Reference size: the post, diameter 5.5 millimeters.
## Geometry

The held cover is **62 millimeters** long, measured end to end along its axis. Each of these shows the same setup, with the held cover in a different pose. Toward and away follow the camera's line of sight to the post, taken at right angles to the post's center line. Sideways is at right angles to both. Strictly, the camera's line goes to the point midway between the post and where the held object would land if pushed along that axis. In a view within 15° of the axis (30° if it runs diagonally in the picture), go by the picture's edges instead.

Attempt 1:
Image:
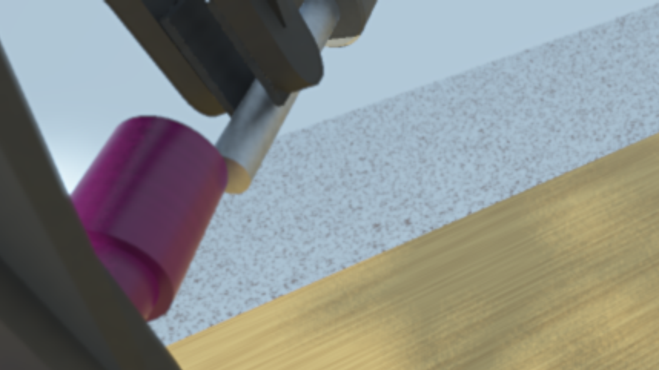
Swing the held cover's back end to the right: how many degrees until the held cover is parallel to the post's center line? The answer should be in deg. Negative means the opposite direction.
-2
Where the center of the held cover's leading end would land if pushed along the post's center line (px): x=172, y=159

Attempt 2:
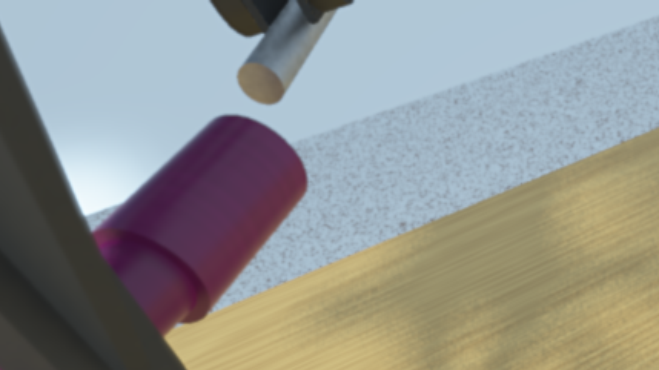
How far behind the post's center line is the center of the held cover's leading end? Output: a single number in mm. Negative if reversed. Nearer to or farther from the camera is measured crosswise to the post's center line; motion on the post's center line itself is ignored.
+3
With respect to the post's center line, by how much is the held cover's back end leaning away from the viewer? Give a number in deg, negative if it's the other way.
+8
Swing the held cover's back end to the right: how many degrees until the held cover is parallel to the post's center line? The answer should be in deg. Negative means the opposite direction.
+7
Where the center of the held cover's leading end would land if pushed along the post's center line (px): x=282, y=120

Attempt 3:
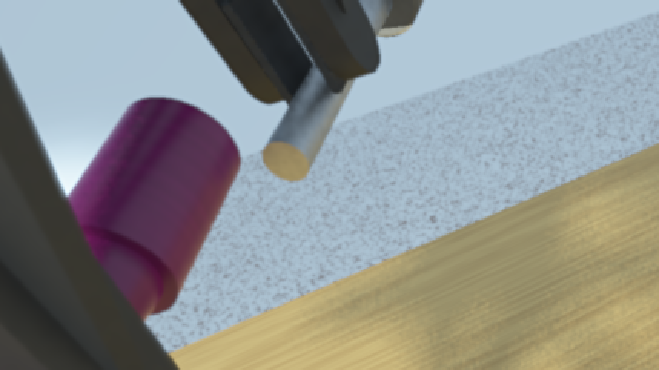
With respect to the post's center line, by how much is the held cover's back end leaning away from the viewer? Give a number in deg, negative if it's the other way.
+2
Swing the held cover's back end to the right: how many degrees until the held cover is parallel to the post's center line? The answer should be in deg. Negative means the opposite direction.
-3
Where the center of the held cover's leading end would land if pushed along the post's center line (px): x=187, y=138

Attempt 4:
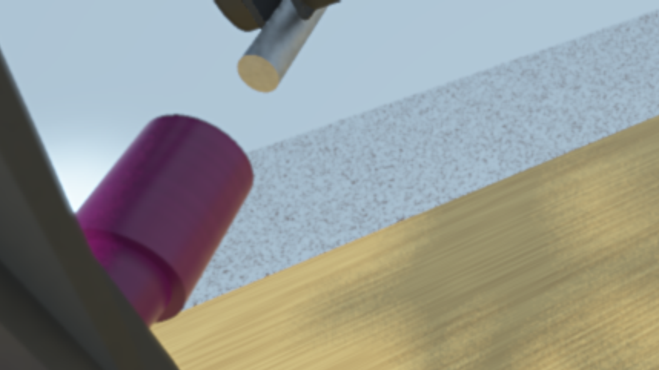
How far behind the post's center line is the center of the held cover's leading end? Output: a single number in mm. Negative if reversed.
0
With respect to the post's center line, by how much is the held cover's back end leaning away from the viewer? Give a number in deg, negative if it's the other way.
0
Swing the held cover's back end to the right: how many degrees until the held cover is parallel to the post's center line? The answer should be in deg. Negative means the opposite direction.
0
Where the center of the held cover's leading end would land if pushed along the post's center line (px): x=258, y=74

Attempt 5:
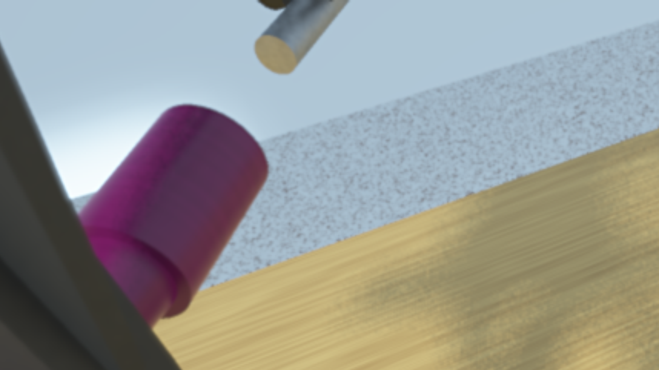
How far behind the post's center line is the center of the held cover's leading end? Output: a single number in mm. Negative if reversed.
+1
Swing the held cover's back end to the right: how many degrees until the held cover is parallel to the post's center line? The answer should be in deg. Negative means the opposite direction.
-2
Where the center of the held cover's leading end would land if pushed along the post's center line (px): x=283, y=66

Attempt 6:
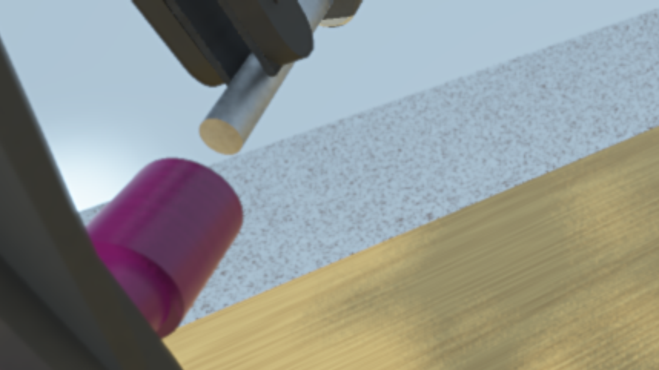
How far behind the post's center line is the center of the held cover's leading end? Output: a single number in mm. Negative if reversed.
+1
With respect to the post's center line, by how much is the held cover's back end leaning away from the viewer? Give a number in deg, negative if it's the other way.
-10
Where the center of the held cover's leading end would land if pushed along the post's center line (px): x=225, y=149

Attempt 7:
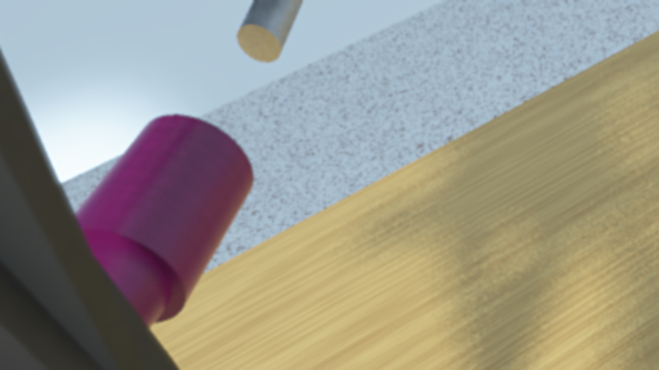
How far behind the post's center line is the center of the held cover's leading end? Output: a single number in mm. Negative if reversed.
+3
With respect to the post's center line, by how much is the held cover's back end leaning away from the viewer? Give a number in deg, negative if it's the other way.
-4
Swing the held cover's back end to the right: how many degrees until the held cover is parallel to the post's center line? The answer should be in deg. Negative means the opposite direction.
+5
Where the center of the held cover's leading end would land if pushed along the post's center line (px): x=247, y=57

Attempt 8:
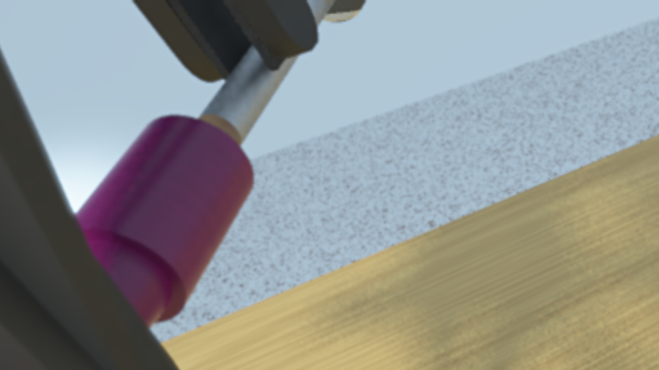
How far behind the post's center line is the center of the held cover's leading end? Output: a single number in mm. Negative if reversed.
0
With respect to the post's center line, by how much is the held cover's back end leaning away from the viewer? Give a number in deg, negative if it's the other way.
0
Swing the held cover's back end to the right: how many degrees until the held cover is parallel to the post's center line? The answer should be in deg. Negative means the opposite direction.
0
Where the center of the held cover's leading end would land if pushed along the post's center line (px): x=218, y=134
